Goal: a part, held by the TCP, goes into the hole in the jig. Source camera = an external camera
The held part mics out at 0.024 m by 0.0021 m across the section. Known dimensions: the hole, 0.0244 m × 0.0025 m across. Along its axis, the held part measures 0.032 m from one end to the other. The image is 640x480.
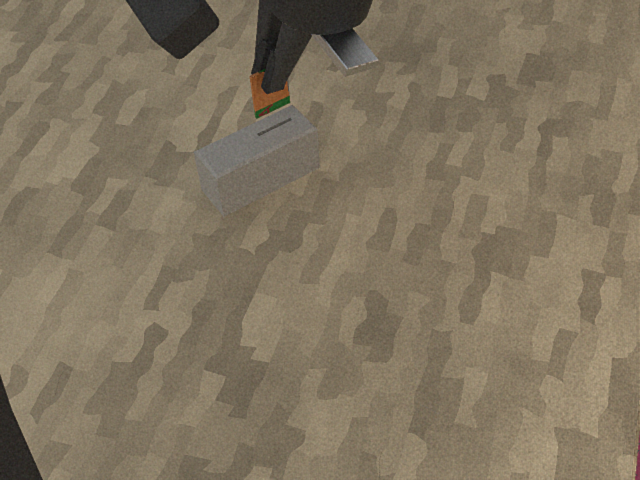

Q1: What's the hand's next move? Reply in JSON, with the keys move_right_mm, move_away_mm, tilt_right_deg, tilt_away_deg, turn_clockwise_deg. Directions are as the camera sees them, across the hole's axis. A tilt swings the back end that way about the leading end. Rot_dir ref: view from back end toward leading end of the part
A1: {"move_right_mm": -0.1, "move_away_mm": 0.0, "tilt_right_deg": 0, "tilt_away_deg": 0, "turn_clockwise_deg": 0}
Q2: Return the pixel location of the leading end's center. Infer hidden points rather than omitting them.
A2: (272, 110)
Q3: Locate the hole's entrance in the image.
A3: (274, 126)
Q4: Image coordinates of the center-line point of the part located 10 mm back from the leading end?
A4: (271, 97)
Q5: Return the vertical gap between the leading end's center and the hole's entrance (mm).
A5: 14 mm
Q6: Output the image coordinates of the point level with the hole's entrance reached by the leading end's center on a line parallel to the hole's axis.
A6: (274, 126)
